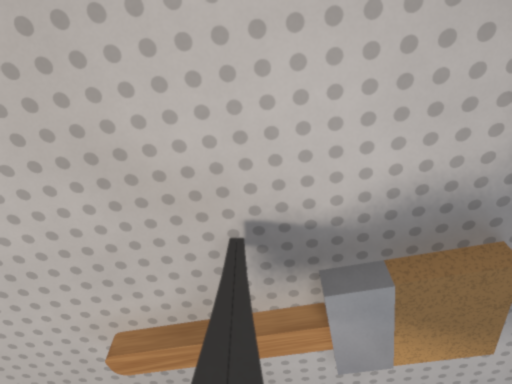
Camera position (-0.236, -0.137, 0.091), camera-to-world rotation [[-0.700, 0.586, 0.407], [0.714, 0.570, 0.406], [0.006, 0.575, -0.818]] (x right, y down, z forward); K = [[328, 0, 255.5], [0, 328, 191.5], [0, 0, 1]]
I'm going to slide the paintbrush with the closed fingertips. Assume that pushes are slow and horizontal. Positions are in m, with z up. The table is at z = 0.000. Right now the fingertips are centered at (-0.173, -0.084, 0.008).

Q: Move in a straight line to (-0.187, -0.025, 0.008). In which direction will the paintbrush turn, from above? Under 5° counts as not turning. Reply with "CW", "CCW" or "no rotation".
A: CW

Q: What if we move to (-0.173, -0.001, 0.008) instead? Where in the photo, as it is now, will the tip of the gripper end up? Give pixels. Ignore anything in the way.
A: (372, 339)

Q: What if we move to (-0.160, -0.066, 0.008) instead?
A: (249, 288)

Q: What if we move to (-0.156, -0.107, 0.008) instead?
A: (154, 238)
